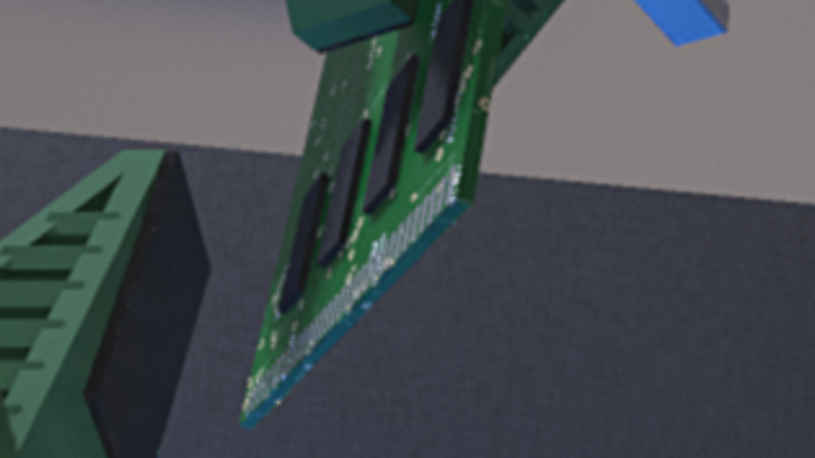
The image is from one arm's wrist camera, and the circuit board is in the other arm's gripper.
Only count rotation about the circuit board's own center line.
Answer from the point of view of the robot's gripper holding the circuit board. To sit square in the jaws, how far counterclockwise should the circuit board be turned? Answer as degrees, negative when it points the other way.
31
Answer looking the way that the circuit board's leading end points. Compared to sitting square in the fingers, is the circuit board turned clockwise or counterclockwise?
clockwise
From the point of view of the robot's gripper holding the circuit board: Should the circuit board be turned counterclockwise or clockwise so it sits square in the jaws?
counterclockwise
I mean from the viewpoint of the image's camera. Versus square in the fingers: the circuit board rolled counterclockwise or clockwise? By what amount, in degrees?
counterclockwise, 31 deg
